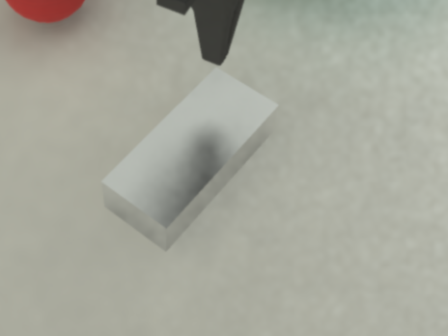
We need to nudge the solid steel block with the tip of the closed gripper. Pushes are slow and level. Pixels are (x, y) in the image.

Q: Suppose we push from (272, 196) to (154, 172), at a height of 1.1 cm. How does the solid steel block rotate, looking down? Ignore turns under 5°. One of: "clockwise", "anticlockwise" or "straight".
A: clockwise
